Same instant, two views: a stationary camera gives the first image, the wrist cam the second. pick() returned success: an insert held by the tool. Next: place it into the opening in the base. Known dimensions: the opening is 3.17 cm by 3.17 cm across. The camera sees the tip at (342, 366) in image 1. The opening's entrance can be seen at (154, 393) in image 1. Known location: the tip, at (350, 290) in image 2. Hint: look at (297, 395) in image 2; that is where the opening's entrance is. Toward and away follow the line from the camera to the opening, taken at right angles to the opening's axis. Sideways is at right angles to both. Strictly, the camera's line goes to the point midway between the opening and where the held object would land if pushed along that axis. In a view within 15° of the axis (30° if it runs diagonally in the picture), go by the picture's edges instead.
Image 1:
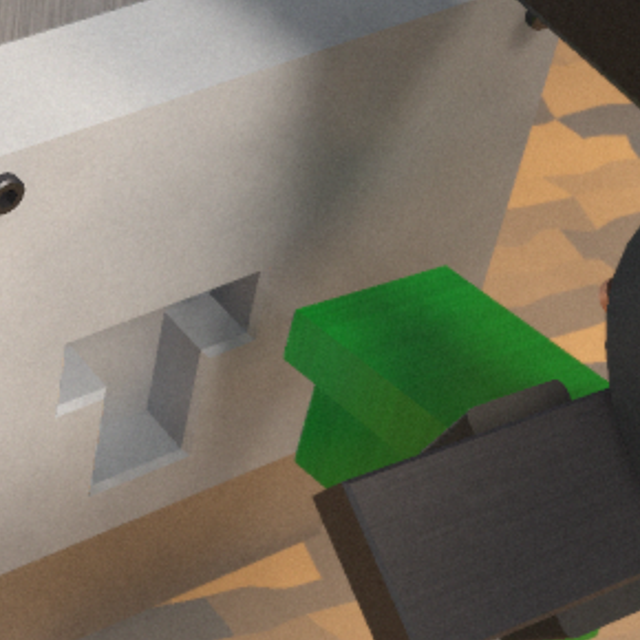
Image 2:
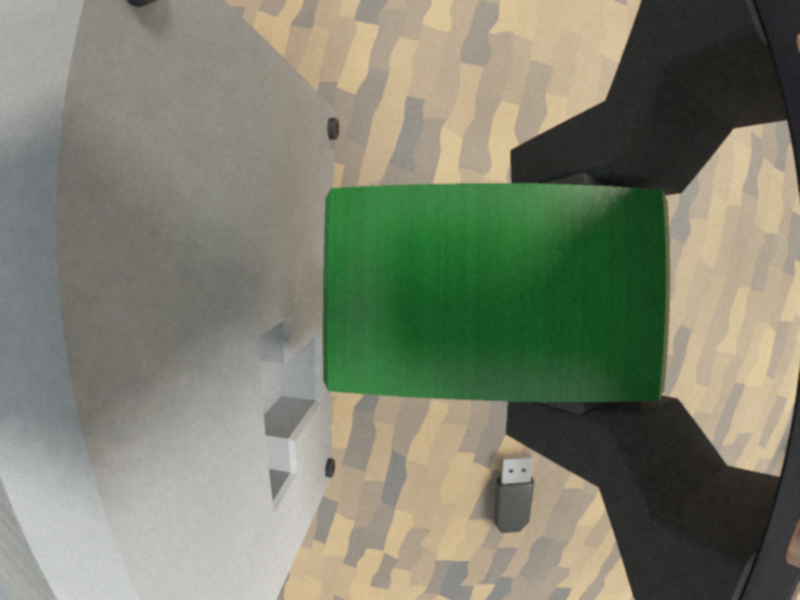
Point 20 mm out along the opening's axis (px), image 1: (240, 488)
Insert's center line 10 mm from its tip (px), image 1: (392, 405)
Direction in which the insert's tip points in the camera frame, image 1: [-0.55, -0.52, 0.66]
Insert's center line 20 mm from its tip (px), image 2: (472, 291)
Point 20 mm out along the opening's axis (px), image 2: (398, 405)
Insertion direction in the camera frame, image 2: [-0.99, -0.06, 0.09]
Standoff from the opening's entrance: 11.8 mm
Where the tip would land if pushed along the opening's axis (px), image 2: (284, 286)
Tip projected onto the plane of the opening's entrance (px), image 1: (290, 313)

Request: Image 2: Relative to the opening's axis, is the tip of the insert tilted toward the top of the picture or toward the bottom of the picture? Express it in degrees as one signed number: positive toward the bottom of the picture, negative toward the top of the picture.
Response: +1

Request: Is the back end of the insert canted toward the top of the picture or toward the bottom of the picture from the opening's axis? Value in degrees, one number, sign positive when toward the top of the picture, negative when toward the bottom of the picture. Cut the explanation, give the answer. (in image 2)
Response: +1

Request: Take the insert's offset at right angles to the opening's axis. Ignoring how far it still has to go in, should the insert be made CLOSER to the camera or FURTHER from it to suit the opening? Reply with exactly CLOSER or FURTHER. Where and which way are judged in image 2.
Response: FURTHER

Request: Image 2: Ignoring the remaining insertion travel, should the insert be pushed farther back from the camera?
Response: Yes.

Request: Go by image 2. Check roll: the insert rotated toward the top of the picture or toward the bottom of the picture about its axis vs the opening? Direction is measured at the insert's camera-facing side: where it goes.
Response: Up

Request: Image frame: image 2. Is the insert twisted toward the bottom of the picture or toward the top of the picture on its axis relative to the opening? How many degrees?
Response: 9° up

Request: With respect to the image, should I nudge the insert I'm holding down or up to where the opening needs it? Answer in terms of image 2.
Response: down

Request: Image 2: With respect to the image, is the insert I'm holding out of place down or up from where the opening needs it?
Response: up

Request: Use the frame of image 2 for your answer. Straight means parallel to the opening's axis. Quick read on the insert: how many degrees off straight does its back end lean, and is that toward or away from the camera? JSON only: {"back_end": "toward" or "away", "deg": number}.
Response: {"back_end": "toward", "deg": 6}

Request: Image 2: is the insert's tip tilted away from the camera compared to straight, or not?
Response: yes
